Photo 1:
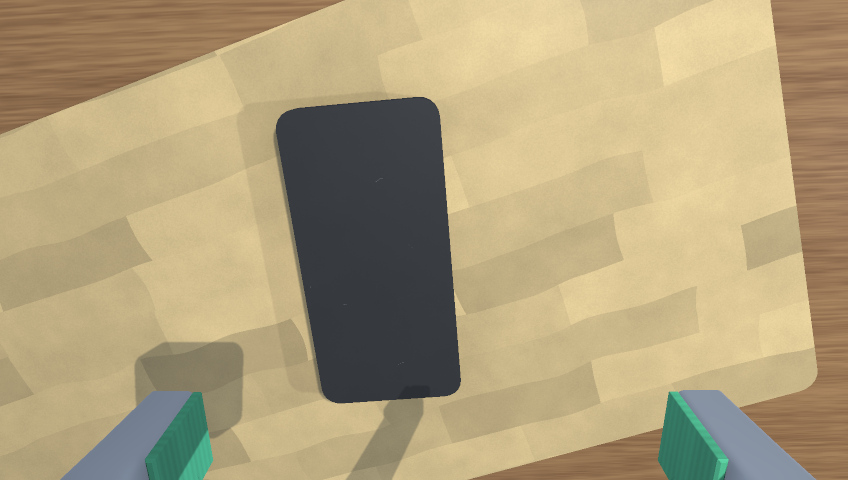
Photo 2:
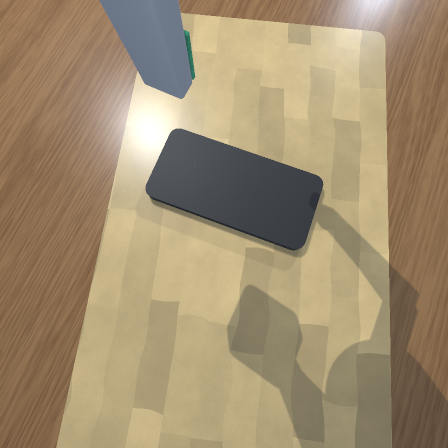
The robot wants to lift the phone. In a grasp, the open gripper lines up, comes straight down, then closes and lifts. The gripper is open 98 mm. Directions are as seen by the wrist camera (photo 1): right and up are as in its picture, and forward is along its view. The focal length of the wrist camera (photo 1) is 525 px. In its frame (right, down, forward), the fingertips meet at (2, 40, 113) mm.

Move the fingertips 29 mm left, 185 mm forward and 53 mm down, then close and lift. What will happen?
A finger catches its edge, and pushes it aside.
